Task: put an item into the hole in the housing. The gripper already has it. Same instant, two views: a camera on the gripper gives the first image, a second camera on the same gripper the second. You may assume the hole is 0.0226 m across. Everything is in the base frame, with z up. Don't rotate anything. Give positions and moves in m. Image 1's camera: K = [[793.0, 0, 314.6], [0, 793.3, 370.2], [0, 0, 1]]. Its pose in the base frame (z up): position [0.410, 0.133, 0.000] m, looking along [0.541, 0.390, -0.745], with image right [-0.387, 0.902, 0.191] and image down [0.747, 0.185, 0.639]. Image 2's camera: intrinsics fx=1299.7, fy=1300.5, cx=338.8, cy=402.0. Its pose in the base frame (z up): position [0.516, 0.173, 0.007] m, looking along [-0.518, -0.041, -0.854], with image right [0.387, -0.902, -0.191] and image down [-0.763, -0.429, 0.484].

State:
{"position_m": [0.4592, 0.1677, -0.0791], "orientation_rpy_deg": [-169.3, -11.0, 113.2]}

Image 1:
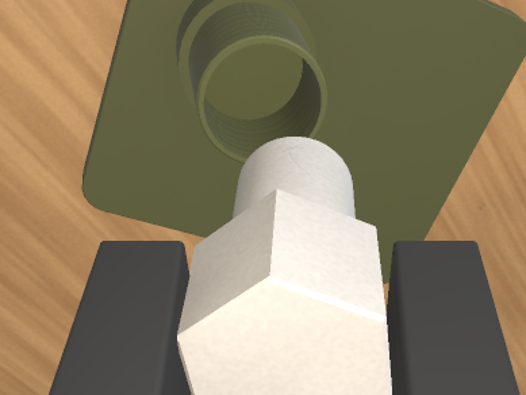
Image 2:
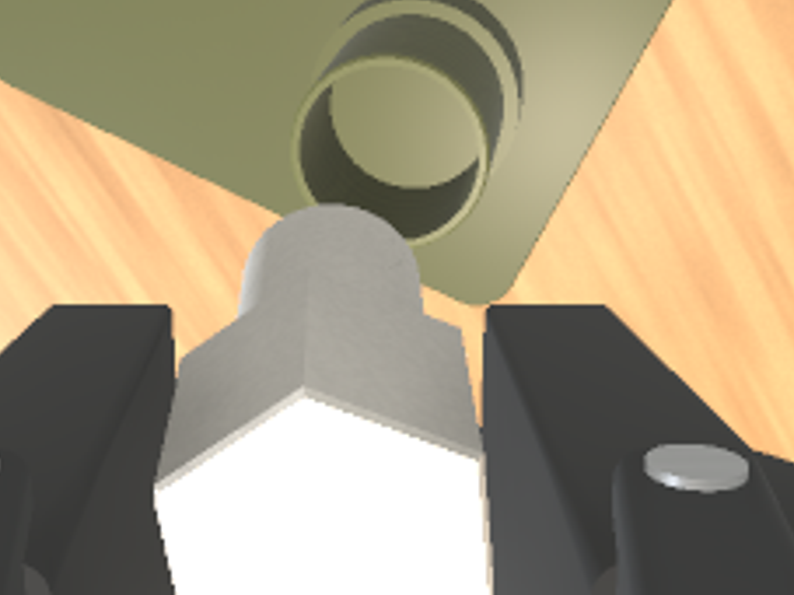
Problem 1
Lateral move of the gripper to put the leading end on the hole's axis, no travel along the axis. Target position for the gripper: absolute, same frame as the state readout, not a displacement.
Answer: [0.4603, 0.1681, -0.0791]
